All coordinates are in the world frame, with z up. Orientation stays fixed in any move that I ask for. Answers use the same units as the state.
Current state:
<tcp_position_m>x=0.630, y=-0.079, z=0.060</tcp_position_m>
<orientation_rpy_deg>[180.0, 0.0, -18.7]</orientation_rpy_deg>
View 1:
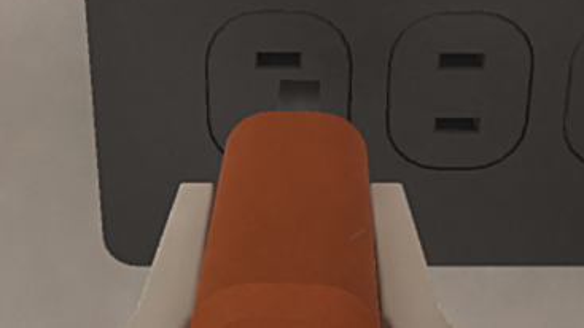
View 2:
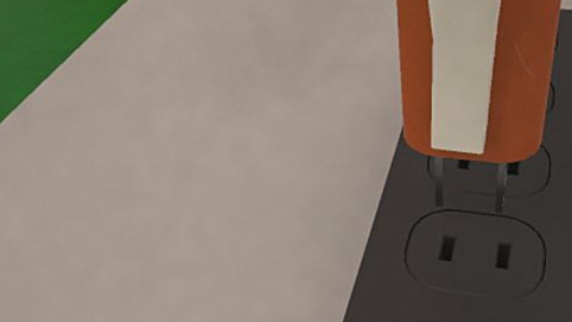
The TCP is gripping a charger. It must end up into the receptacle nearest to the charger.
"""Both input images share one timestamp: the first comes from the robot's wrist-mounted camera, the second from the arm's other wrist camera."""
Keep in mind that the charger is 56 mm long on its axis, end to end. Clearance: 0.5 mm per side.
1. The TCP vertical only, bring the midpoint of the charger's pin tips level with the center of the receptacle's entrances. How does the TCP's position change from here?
x=0.000, y=0.000, z=-0.012
